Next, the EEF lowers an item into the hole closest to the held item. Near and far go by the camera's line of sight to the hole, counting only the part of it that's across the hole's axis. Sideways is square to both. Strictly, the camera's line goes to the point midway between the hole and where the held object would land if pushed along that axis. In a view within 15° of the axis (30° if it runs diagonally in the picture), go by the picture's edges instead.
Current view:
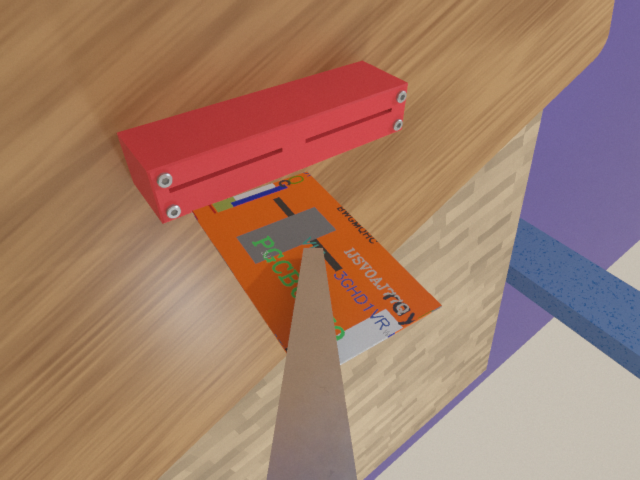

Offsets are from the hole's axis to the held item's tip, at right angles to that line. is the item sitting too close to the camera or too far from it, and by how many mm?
too far from the camera, 2.0 mm
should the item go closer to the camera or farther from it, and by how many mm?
closer to the camera, 2.0 mm
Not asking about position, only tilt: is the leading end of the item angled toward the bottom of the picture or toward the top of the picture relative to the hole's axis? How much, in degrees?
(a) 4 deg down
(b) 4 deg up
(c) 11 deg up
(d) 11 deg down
b
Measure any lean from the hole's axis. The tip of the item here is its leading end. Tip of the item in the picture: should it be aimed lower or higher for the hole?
lower
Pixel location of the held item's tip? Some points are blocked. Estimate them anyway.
[252, 190]
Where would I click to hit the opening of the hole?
[229, 169]
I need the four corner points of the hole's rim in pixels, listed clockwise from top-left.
[168, 188], [282, 147], [282, 152], [169, 193]
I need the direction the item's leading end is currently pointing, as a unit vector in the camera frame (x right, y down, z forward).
[-0.54, -0.62, 0.56]
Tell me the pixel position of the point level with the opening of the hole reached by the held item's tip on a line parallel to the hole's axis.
[232, 170]
